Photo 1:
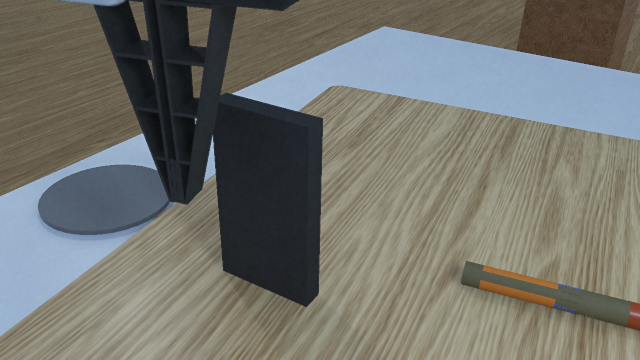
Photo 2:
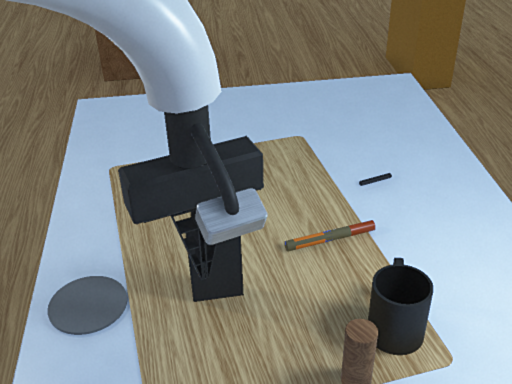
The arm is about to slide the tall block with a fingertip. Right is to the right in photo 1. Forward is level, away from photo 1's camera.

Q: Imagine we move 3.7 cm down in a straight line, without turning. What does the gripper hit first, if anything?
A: Nothing
